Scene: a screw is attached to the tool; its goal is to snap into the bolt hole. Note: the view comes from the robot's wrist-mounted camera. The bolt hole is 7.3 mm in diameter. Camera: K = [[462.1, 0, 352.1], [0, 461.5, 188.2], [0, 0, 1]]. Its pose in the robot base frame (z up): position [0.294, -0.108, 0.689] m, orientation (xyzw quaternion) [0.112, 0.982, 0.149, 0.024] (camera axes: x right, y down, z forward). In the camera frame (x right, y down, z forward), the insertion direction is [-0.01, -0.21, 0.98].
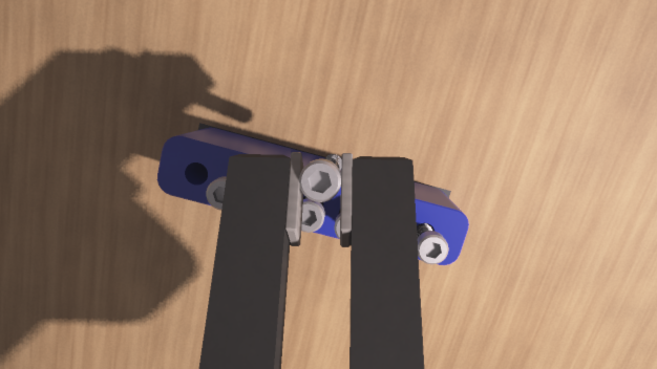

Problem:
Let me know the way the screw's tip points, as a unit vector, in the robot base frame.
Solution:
[0.02, 0.15, -0.99]

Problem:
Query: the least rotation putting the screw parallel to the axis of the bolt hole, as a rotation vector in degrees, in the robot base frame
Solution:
[-4, -1, 0]

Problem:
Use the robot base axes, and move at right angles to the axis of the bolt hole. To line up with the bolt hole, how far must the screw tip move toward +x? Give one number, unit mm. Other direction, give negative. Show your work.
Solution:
Move to the right ≈ -43.5 mm, along [-0.97, 0.23, -0.03]
Move toward the bottom of the picture ≈ 3.6 mm, along [0.22, 0.97, 0.10]
x: -43.5 × -0.97 + 3.6 × 0.22 = 43.0 mm
Answer: 43.0

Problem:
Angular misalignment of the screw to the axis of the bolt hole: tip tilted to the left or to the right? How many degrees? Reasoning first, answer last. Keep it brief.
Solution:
Tip at [333, 163]
30 mm back along its center line: [325, 174]
If it were straight, that would be at [329, 181]
The difference has a component of 4.6 px to the left
At about 4.02 px/mm, that's 4.6 / 4.02 = 1.1 mm
Its back end leans asin(1.1 / 30) = 2° that way, so its tip points to the right
Answer: 2° right

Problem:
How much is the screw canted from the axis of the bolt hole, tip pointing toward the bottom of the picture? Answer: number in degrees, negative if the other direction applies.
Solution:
3

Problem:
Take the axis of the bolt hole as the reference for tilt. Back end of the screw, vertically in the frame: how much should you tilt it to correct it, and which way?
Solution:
3°, down

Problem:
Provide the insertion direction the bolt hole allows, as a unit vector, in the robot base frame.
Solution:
[0.05, 0.09, -0.99]

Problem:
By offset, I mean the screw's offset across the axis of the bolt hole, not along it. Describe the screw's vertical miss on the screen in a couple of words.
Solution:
Too far up

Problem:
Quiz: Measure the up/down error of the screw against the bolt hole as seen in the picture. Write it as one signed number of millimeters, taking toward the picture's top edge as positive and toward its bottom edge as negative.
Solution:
+3.6 mm

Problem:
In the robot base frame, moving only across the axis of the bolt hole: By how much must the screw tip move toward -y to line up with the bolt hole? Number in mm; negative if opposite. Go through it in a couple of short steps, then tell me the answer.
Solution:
Move to the right ≈ -43.5 mm, along [-0.97, 0.23, -0.03]
Move toward the bottom of the picture ≈ 3.6 mm, along [0.22, 0.97, 0.10]
y: -43.5 × 0.23 + 3.6 × 0.97 = -6.5 mm
Answer: 6.5
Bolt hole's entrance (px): [196, 173]
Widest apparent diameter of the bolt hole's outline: 24 px
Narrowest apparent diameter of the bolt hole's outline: 22 px
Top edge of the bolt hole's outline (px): [195, 162]
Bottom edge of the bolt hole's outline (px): [197, 185]
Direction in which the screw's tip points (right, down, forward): [0.03, -0.15, 0.99]
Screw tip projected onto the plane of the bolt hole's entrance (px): [333, 162]
